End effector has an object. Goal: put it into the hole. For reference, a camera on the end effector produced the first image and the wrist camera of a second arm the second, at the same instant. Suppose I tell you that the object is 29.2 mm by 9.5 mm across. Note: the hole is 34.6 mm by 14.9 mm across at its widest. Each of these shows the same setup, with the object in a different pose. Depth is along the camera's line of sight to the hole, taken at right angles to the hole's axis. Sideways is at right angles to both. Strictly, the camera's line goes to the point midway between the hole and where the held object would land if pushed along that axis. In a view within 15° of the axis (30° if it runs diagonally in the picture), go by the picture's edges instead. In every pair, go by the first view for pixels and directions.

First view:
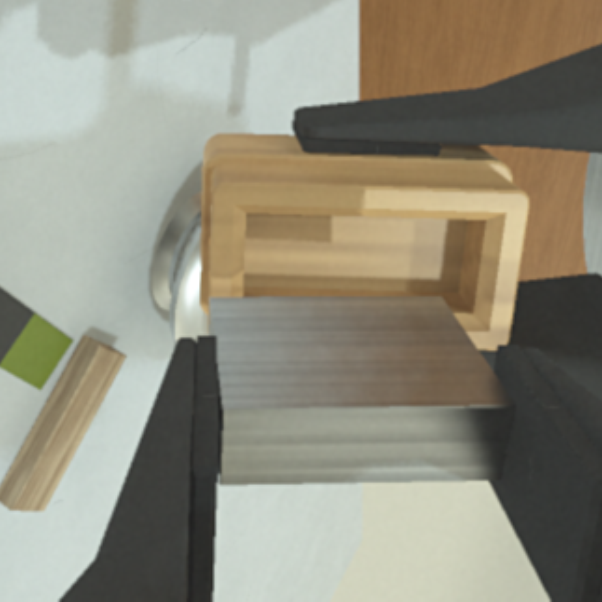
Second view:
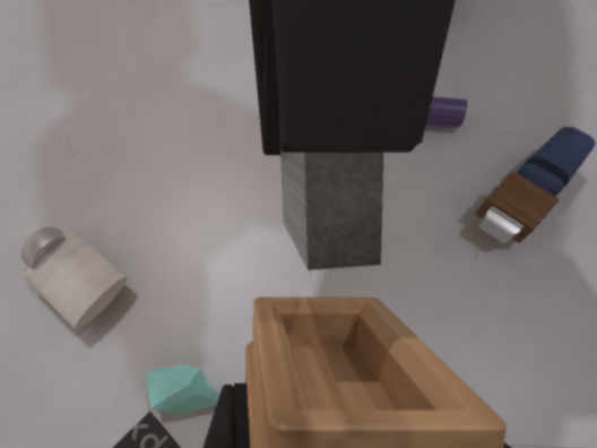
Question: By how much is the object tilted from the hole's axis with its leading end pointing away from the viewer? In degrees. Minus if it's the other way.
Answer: -6
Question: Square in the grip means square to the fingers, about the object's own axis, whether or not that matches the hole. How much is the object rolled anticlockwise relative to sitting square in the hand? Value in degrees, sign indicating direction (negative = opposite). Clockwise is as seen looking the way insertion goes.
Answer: 0
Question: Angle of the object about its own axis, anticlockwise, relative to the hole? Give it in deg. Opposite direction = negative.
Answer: 0
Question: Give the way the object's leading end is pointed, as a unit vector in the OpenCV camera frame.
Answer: [-0.05, -0.34, 0.94]

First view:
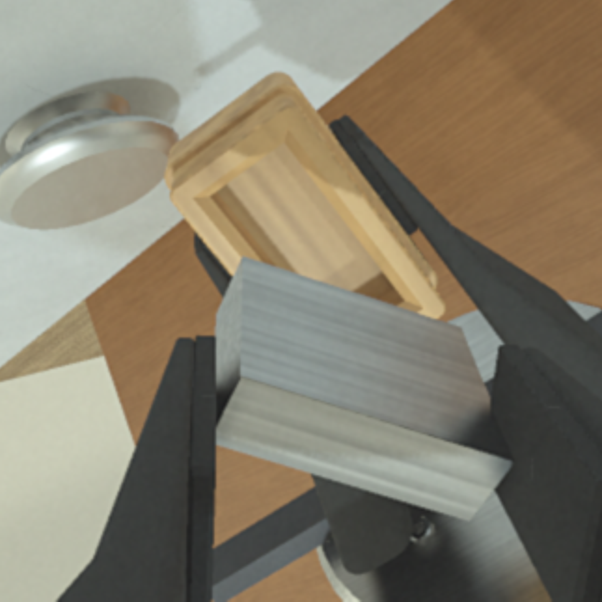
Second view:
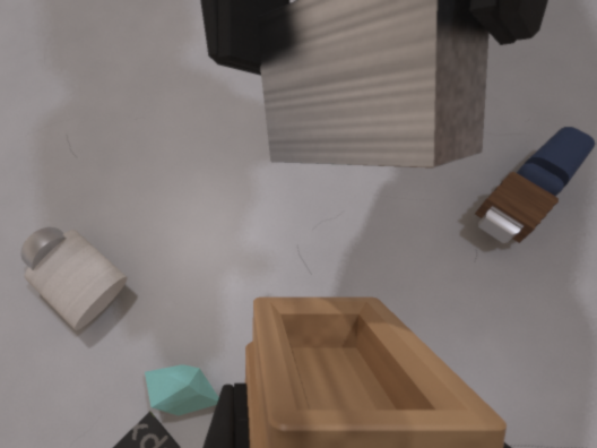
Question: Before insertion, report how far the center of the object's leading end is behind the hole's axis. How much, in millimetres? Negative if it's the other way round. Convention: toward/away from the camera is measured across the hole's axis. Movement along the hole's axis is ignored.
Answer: -2
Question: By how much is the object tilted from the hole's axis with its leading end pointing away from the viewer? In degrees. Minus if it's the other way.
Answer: -9
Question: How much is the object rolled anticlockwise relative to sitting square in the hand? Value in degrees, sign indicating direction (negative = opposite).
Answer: -18
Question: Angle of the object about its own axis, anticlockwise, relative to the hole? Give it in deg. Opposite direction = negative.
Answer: 33
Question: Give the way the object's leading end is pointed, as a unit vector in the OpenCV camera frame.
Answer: [0.06, -0.43, 0.90]

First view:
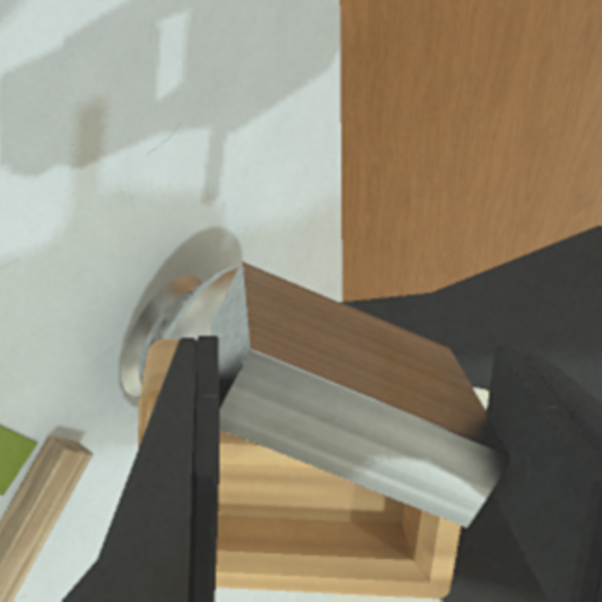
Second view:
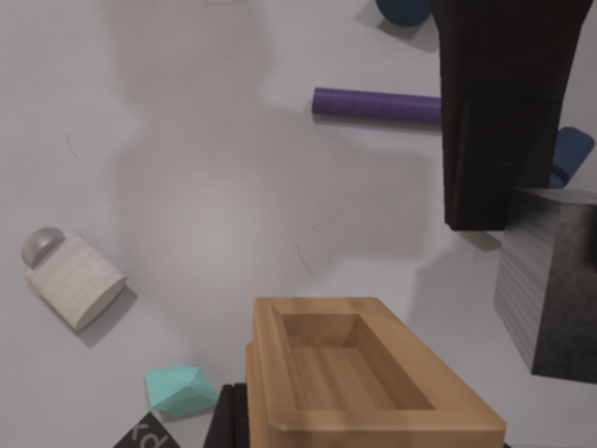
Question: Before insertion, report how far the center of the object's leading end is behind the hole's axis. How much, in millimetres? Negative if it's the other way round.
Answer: -28
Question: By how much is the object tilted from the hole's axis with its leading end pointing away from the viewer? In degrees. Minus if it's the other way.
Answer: 0
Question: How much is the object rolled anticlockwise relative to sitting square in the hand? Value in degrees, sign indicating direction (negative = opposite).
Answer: -23
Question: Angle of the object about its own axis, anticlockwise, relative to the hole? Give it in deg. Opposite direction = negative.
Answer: -22
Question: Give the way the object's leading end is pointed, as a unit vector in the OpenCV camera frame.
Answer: [0.02, -0.27, 0.96]

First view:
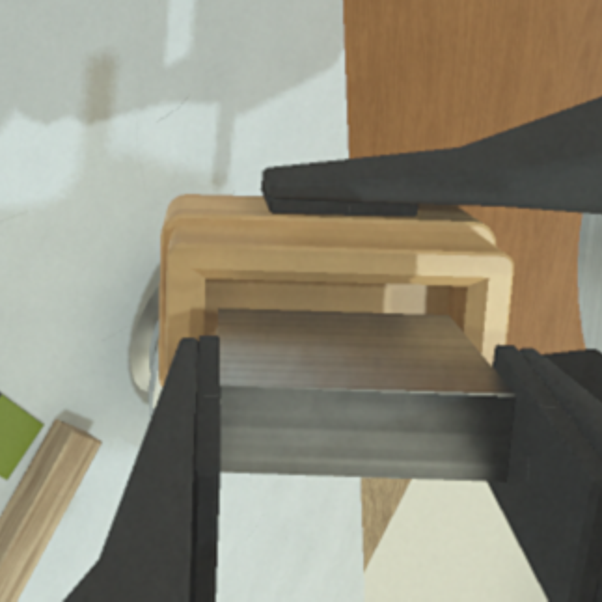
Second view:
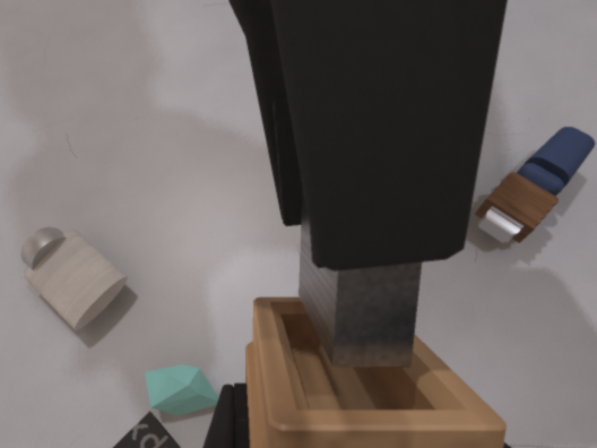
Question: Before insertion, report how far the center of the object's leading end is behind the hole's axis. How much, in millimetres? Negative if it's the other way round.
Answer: -1
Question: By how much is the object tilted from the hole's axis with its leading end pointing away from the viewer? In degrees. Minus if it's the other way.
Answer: 0
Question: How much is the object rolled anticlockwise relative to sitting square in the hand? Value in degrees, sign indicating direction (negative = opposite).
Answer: 0
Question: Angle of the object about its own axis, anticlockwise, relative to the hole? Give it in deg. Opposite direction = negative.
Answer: 0
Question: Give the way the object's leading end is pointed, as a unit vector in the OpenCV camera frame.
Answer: [0.02, -0.16, 0.99]

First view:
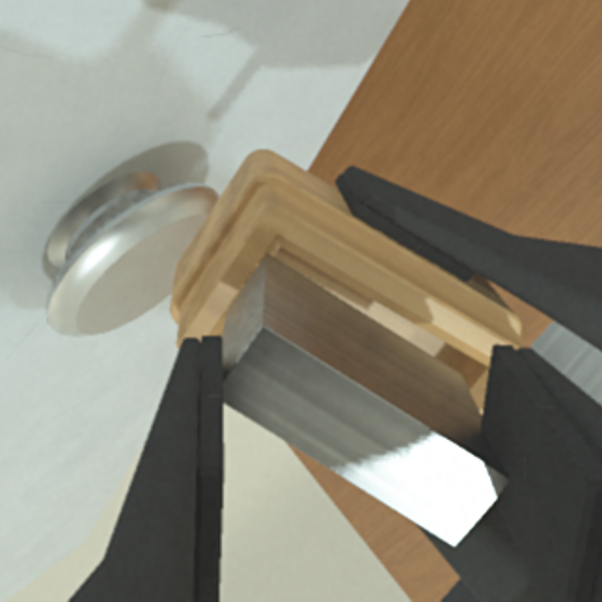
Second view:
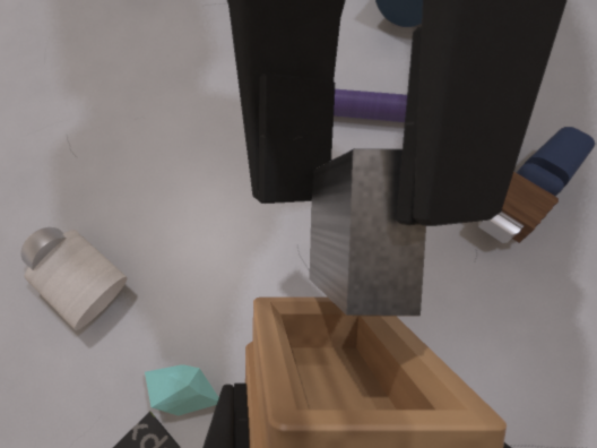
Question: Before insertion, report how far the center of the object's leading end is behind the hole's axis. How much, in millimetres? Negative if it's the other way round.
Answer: -6
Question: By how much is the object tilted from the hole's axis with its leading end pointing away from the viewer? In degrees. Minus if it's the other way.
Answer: 5
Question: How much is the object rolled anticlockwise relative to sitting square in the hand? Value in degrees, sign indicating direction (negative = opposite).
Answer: -30
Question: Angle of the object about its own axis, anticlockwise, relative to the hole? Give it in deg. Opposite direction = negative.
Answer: 0
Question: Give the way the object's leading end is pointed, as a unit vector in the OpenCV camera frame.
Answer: [0.11, -0.21, 0.97]

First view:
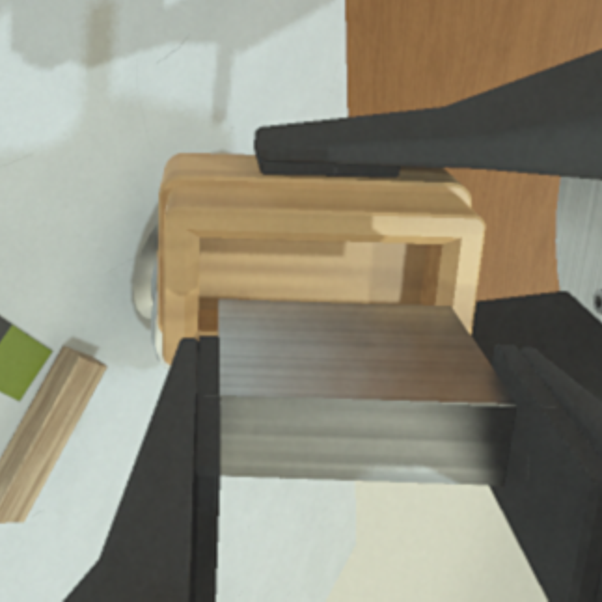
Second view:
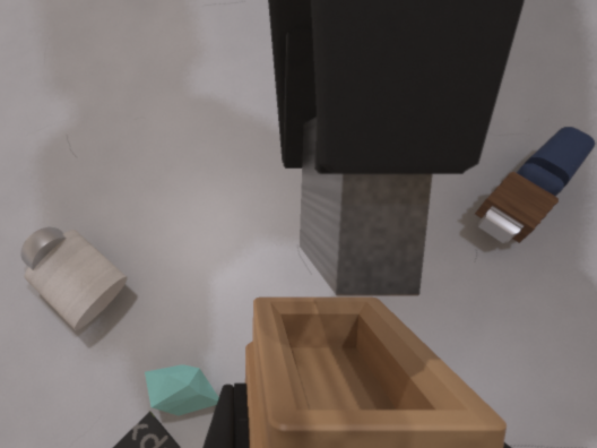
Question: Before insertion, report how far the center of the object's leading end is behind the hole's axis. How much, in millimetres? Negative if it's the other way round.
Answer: 0
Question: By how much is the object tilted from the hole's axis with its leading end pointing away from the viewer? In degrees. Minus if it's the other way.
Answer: 0
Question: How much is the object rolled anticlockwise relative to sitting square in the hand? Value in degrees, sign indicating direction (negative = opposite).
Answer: 0
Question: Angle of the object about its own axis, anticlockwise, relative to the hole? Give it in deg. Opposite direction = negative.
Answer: 0
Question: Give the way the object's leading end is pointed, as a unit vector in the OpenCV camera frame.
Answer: [0.02, -0.27, 0.96]
